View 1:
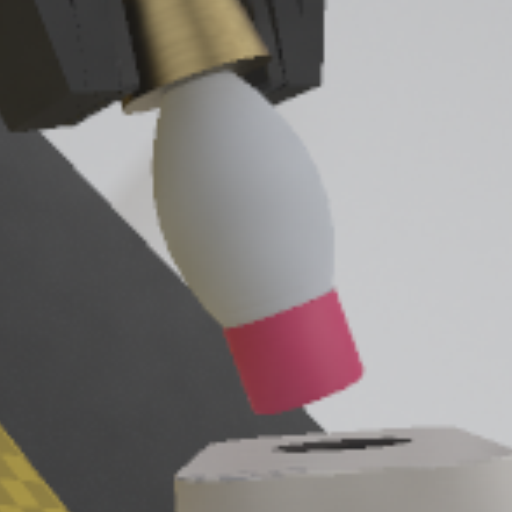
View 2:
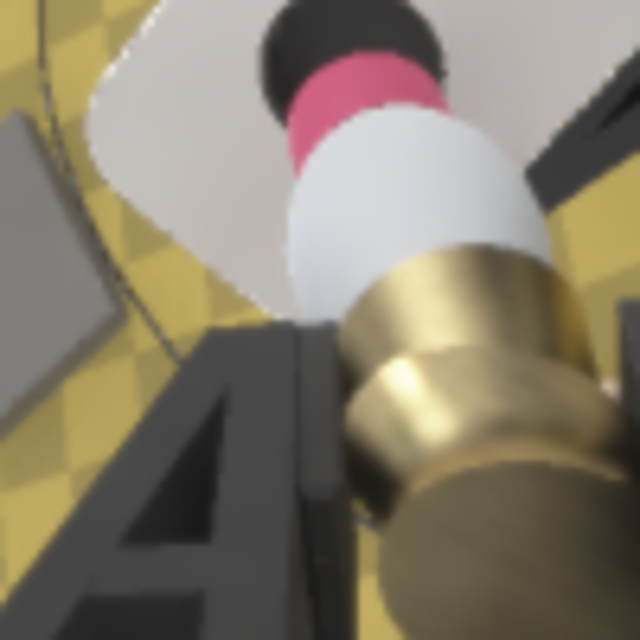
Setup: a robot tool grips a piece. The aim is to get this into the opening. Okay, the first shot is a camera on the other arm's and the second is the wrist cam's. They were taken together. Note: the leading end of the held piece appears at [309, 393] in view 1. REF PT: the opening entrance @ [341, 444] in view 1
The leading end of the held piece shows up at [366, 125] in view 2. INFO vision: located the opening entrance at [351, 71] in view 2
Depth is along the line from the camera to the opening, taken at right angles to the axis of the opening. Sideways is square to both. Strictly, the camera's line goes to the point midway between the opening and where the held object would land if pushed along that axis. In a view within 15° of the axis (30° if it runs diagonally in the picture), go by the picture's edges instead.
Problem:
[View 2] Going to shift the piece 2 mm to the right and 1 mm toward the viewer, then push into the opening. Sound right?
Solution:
Not yet. That move goes the wrong way. Tilt the piece's rear end 17 degrees to the left, pivoting on its tip. Move the piece 2 mm to the left and 1 mm toward the viewer. Then push it straight in.
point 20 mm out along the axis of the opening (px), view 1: [327, 229]
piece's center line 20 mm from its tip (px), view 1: [235, 190]
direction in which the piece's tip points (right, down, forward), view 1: [0.33, 0.91, 0.24]
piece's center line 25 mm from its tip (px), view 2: [441, 311]
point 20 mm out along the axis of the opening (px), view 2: [306, 180]
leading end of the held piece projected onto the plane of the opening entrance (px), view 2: [376, 100]
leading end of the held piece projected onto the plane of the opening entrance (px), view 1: [313, 446]
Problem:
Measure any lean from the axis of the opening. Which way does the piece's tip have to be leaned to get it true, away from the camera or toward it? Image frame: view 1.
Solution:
Toward
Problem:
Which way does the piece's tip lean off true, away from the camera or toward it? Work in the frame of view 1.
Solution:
Away
